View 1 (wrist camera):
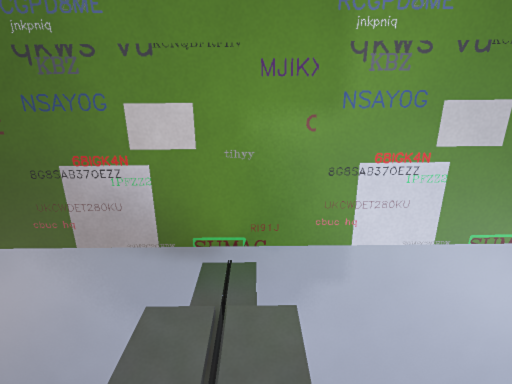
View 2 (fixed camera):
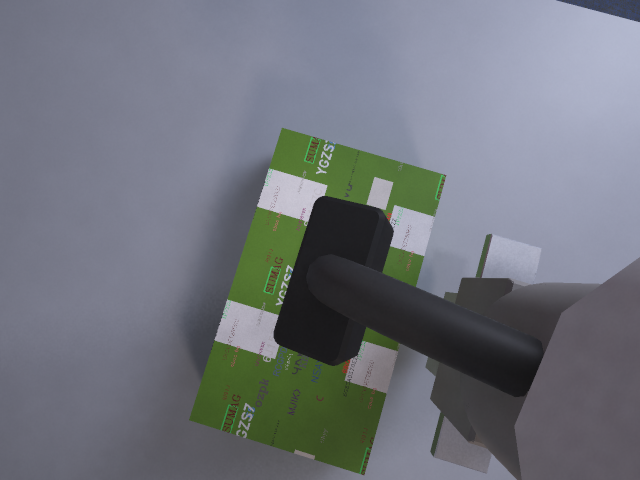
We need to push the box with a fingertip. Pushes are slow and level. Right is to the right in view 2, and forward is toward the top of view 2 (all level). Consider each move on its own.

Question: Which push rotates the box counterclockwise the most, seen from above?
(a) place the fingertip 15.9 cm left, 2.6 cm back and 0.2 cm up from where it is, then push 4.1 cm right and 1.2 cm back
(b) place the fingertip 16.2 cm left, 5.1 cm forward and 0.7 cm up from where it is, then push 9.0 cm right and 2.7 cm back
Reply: (a)

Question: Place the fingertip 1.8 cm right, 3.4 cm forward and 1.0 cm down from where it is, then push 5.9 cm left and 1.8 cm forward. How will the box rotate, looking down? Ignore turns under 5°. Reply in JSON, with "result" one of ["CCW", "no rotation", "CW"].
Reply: {"result": "CCW"}

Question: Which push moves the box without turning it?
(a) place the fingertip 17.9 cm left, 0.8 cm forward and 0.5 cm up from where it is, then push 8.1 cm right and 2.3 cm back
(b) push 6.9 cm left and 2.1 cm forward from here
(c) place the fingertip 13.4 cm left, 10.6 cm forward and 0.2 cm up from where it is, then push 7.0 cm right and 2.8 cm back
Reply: (b)

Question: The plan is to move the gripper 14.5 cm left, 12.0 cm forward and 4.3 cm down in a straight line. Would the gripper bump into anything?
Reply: Yes.

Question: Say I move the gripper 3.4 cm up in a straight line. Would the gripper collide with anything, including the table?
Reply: No.
